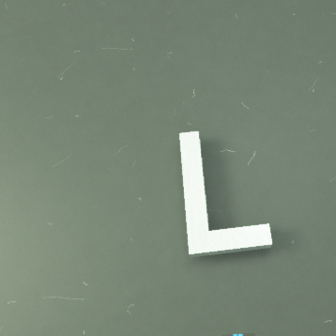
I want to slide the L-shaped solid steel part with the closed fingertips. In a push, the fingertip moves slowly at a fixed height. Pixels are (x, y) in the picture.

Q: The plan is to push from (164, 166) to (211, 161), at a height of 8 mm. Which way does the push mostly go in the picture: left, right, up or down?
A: right

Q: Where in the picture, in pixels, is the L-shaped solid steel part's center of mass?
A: (208, 206)

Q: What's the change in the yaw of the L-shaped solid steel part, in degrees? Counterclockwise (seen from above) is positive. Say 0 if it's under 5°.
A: -25
